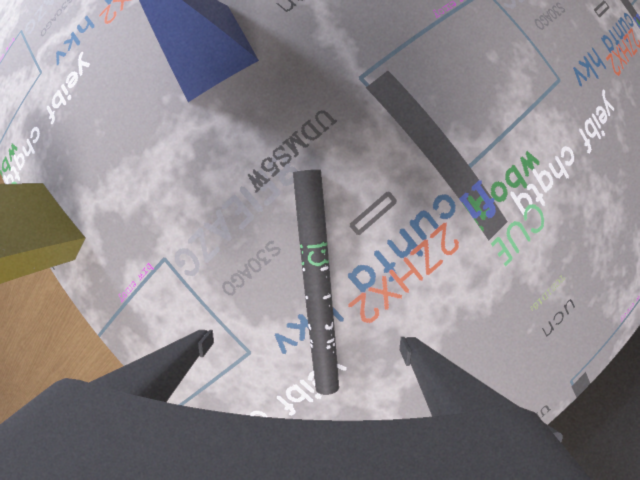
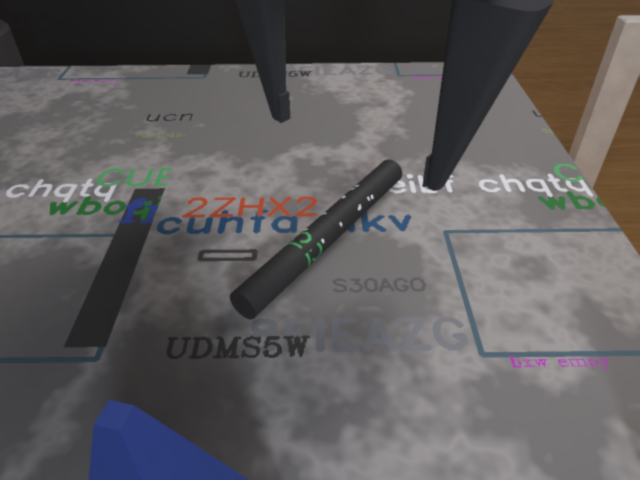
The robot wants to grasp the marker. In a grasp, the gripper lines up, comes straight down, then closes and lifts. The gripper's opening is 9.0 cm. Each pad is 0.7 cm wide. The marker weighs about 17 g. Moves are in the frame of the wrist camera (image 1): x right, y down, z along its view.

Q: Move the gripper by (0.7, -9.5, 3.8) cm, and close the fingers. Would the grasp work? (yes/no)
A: no

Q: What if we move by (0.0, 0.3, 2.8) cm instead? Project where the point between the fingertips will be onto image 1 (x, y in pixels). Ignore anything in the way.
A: (307, 332)

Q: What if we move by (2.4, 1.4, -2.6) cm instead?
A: (361, 393)

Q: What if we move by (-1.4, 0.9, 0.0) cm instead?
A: (276, 359)

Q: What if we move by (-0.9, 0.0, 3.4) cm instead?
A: (292, 323)

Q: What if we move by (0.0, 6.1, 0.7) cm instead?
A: (307, 439)

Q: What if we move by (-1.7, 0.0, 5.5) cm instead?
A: (282, 315)

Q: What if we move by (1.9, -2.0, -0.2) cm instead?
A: (346, 302)

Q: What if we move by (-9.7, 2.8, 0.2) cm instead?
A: (133, 376)
